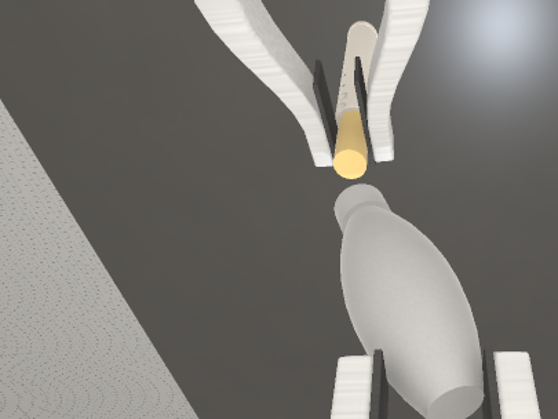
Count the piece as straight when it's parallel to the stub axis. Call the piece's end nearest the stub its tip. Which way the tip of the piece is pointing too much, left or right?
It points too much to the left.
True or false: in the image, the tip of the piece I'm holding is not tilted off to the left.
False
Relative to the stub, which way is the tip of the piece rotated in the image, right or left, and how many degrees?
Left, 16.1 degrees
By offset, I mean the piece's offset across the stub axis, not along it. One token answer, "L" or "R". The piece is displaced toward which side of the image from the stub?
R
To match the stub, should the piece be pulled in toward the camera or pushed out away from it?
Pushed out
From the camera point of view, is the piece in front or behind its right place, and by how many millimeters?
In front, 2.1 mm
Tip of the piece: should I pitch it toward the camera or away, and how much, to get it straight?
Toward, 7.4°
